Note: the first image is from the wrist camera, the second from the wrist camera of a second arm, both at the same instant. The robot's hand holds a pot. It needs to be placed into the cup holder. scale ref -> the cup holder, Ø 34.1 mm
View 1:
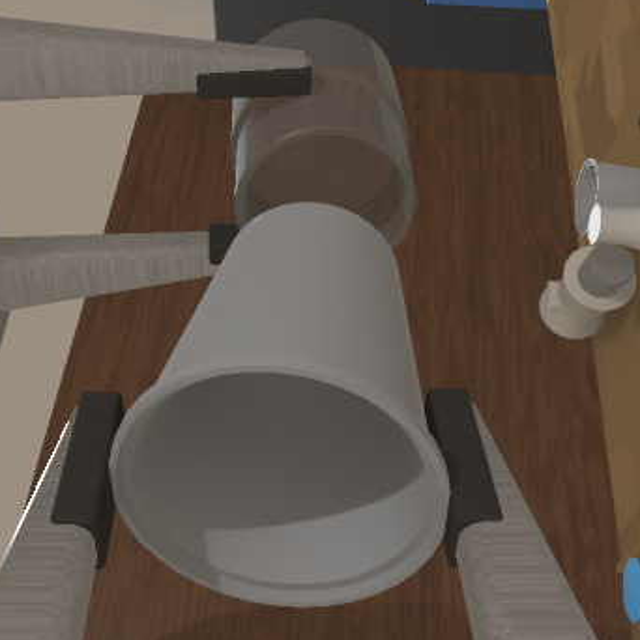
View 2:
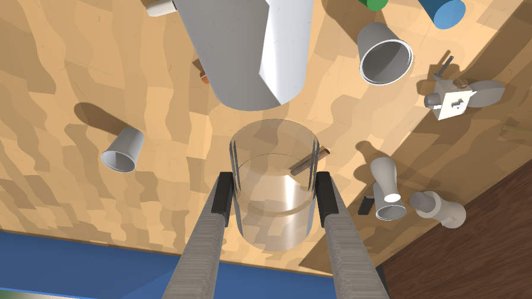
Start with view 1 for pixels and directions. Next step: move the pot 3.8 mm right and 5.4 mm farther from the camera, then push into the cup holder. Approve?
No. Swing the pot's back end 7° right and 6° farther from the camera, pivoting on its tip. Then make that move, and push it straight in.
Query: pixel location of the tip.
[310, 279]
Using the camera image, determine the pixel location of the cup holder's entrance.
[324, 208]
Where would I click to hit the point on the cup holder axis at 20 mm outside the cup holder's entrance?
[330, 266]
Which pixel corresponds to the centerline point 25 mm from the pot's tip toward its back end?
[296, 367]
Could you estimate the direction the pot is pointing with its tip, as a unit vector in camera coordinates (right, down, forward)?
[0.15, -0.56, 0.81]
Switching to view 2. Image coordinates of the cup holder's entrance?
[274, 143]
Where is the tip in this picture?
[258, 81]
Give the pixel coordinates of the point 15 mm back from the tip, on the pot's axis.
[252, 38]
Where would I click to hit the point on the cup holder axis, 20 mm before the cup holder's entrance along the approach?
[274, 101]
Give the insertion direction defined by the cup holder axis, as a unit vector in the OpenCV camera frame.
[0.03, 0.76, 0.65]
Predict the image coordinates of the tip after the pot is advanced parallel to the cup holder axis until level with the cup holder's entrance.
[261, 150]
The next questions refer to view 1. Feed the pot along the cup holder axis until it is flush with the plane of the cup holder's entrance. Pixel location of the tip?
[304, 187]
